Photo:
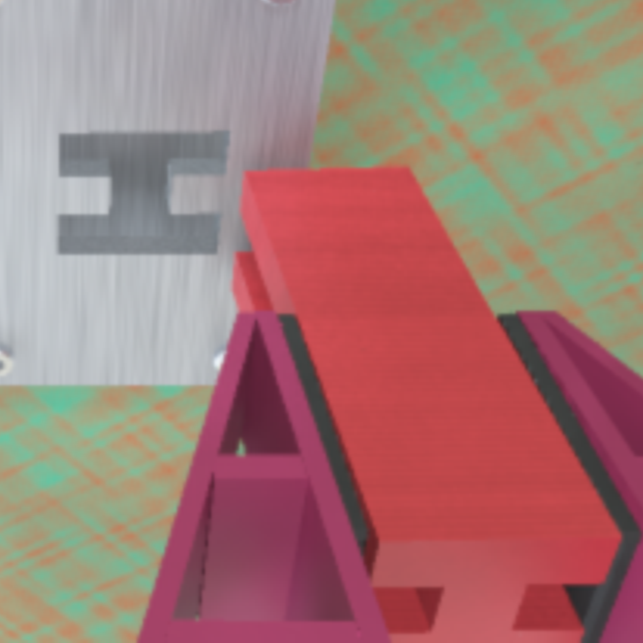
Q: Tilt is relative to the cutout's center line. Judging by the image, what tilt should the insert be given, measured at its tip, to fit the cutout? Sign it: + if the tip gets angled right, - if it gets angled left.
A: 2°

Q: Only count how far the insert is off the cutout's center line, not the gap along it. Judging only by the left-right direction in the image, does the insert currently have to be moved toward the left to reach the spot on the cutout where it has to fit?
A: Yes

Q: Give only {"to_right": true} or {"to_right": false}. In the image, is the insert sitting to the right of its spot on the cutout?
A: {"to_right": true}

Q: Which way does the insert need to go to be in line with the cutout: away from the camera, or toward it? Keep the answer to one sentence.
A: It needs to go toward the camera.
